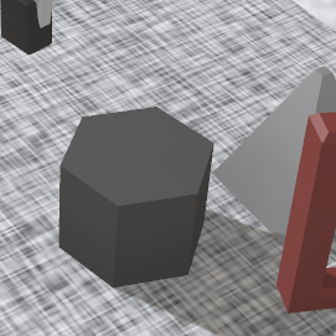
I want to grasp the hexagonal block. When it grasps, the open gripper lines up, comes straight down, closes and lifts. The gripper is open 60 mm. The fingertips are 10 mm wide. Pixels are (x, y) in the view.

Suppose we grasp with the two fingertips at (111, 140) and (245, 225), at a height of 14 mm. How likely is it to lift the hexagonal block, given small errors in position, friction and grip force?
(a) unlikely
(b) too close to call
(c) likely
b
